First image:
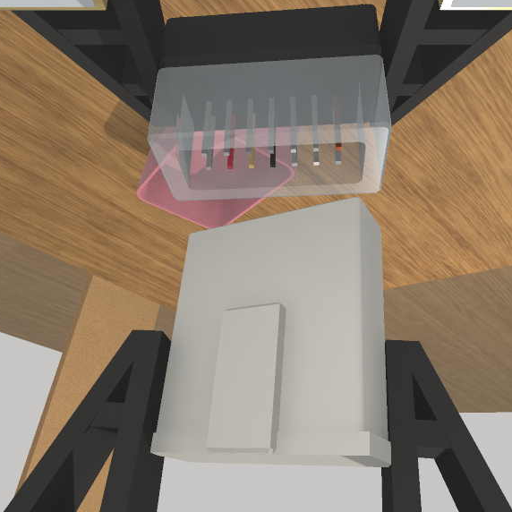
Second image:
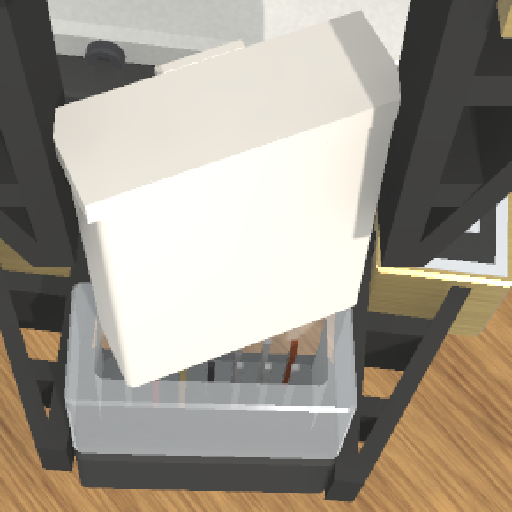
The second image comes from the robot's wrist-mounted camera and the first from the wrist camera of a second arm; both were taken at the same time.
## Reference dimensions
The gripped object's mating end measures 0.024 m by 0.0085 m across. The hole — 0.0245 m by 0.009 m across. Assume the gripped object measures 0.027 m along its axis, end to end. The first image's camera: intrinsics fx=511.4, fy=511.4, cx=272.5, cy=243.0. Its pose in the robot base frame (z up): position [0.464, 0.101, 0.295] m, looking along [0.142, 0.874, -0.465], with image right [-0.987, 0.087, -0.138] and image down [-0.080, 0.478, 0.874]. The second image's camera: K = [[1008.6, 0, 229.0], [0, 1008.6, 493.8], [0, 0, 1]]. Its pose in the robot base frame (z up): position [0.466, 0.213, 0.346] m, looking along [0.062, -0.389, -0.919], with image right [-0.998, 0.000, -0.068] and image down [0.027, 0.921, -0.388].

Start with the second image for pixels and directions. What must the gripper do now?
Swing the gripped object's back end 3.5 degrees right, pivoting on its leading end. Turn it 23.2 degrees clockwise, as seen from its back end. Move the gripped object 1.4 mm left and 1.6 mm away from the camera. Then slide it straight in.
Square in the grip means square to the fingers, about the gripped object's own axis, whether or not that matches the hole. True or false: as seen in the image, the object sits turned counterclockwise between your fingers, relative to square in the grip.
True
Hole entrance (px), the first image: (271,167)
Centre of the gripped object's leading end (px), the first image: (281,230)
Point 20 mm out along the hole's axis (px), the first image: (270,307)
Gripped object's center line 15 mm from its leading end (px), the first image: (273,343)
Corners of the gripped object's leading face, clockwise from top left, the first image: (187,232), (359,194), (382,229), (222,259)
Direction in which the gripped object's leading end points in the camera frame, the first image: [0.07, -0.88, 0.47]
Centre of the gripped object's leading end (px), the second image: (229,312)
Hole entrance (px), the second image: (212,344)
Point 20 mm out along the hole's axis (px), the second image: (223,225)
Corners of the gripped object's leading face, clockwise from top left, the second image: (97,320), (322,239), (359,305), (129,391)
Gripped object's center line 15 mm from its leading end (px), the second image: (229,213)
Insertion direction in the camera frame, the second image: [-0.06, 0.39, 0.92]
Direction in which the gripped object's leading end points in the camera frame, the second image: [0.00, 0.39, 0.92]
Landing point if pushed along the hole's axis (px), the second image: (224,359)
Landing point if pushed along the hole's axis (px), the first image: (281,175)
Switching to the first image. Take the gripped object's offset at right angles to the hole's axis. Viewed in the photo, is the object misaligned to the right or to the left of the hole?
Right
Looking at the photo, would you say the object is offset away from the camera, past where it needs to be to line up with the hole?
Yes
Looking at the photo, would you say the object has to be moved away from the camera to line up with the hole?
No
